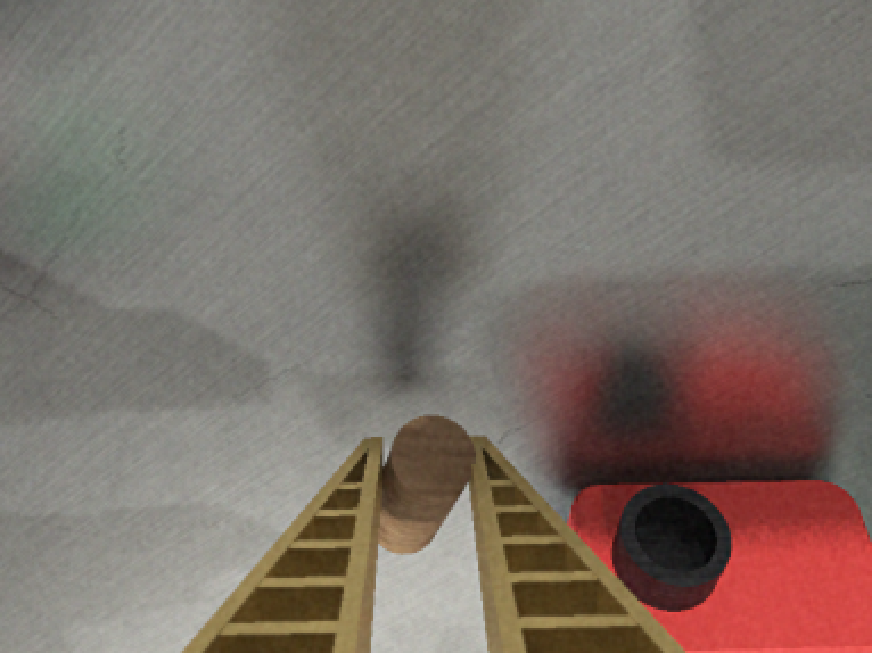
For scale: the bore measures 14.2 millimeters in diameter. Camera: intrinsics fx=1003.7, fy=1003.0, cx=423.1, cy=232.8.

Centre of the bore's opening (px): [675, 533]
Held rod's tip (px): [403, 518]
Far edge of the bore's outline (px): [679, 498]
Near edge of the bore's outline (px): [671, 570]
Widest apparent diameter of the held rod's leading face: 72 px
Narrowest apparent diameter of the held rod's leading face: 69 px
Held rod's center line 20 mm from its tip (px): [419, 485]
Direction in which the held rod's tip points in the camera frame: [-0.14, 0.50, 0.86]
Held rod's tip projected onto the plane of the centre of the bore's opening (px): [403, 526]
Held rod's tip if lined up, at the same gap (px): [679, 525]

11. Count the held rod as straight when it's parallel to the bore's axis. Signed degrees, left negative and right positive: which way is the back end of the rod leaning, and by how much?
+10.4°

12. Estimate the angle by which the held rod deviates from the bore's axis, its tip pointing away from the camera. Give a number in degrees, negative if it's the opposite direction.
11.2

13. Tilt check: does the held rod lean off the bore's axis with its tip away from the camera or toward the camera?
Away
